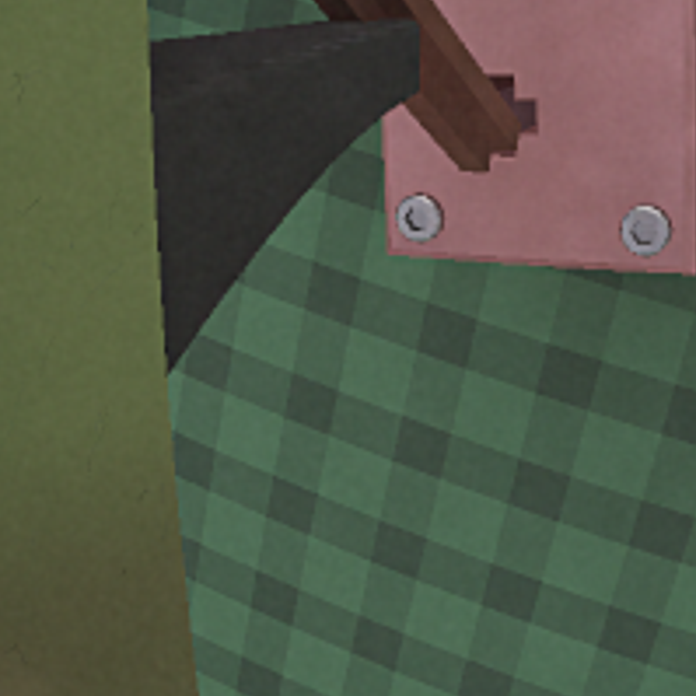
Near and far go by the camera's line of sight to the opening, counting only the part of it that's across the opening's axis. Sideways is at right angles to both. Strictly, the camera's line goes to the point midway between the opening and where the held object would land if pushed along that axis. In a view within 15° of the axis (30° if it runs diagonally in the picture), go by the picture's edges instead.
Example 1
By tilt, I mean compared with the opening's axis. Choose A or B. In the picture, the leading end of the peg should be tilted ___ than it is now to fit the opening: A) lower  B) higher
B

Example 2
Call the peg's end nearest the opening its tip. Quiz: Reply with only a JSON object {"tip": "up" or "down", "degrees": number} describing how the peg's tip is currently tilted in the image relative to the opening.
{"tip": "down", "degrees": 28}

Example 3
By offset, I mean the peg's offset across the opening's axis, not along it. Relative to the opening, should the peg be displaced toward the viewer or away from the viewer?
Away from the viewer

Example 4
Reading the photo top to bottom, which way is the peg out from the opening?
Toward the bottom

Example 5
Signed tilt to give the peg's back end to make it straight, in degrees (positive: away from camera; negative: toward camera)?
+14°

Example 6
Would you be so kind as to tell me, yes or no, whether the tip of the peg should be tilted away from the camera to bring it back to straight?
No

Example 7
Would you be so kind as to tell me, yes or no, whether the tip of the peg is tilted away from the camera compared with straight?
Yes
